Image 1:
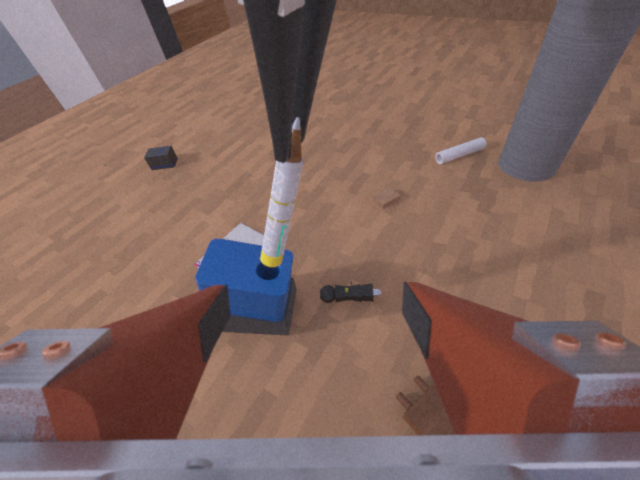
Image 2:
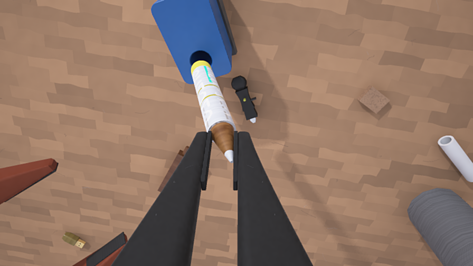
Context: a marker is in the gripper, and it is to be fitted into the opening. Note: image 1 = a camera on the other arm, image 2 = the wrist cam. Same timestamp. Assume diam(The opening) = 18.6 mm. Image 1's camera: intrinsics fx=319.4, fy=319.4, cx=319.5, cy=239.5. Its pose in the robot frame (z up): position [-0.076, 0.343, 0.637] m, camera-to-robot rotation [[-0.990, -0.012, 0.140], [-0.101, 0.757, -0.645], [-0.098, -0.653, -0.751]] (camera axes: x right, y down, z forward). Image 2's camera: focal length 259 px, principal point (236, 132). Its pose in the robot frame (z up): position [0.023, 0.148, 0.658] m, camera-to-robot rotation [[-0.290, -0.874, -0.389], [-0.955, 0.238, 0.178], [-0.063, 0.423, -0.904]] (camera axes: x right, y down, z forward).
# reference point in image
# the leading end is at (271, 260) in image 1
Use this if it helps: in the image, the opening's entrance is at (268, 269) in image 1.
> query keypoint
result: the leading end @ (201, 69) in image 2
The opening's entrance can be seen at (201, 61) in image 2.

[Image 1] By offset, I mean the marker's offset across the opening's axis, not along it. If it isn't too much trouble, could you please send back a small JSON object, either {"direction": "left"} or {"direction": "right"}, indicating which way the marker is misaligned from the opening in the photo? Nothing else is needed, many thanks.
{"direction": "right"}

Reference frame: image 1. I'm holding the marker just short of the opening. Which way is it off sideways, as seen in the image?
Right.

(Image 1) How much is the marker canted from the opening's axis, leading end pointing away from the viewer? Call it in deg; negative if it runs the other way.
-12

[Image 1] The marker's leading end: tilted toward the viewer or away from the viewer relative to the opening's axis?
toward

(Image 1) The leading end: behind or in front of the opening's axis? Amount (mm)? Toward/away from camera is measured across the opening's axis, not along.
0 mm
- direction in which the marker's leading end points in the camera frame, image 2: [-0.24, -0.60, 0.76]
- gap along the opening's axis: 13 mm
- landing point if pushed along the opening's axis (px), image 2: (202, 63)
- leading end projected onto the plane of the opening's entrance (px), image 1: (270, 269)

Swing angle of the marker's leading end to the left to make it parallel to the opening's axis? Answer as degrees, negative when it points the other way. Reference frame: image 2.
-13

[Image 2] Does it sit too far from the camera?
Yes.

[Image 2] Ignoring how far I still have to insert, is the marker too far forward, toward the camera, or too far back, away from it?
It's too far back.
